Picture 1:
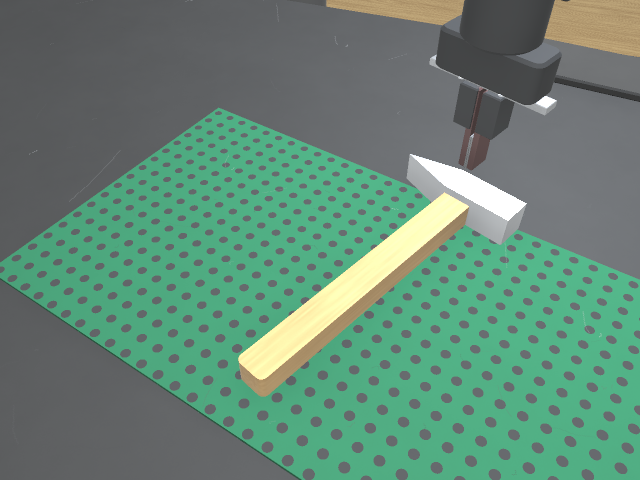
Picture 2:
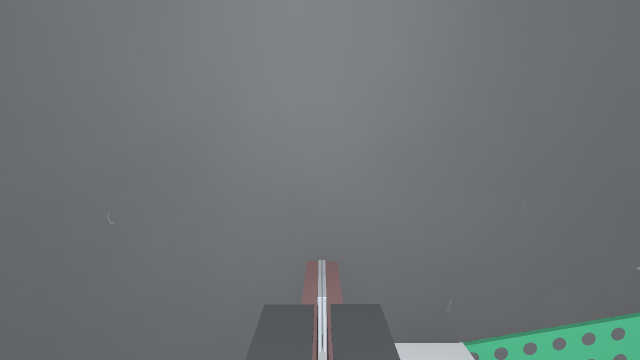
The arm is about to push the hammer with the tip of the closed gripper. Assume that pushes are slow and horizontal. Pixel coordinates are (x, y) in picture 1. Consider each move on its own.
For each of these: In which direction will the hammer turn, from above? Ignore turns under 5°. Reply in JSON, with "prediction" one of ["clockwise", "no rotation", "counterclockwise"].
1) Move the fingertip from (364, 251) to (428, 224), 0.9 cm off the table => {"prediction": "counterclockwise"}
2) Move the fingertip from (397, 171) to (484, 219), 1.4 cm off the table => {"prediction": "no rotation"}
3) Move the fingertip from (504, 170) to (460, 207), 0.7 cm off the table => {"prediction": "no rotation"}
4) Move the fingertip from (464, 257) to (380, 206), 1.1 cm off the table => {"prediction": "clockwise"}
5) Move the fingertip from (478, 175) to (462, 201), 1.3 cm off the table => {"prediction": "no rotation"}
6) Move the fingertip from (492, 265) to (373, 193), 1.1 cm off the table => {"prediction": "clockwise"}
